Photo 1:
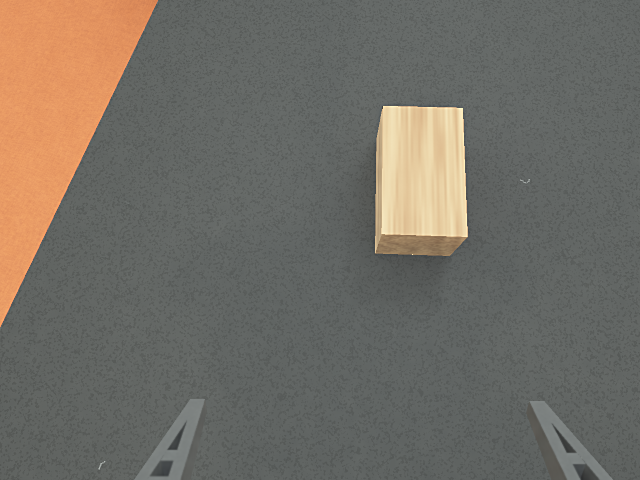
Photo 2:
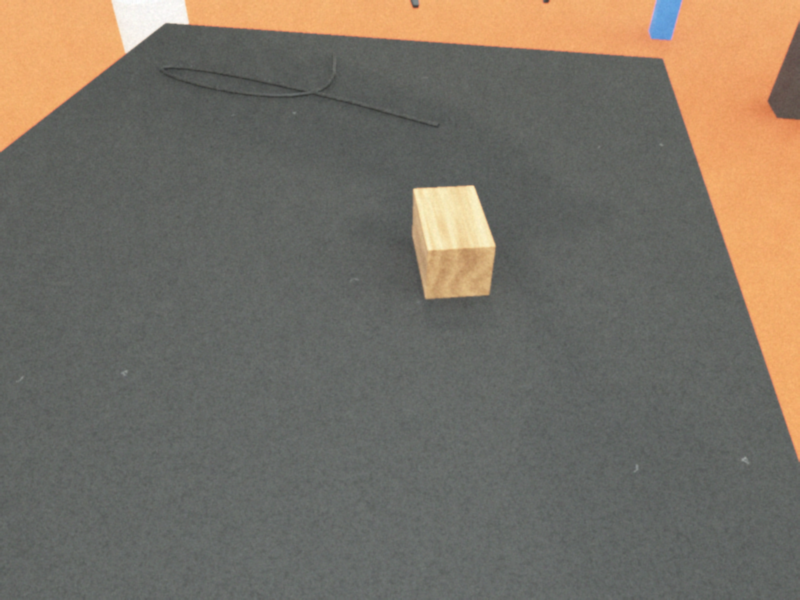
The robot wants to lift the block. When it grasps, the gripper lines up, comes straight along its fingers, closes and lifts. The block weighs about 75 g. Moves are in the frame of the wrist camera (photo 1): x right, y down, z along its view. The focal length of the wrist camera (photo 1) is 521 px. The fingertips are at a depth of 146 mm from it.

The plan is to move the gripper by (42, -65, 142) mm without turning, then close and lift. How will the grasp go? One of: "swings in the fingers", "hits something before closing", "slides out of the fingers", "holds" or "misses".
holds

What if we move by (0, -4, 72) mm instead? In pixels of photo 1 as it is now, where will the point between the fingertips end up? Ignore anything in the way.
(350, 340)

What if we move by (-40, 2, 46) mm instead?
(245, 371)

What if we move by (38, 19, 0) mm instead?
(503, 472)

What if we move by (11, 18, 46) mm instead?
(385, 415)

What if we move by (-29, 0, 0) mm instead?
(264, 406)

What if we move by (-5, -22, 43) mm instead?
(341, 307)
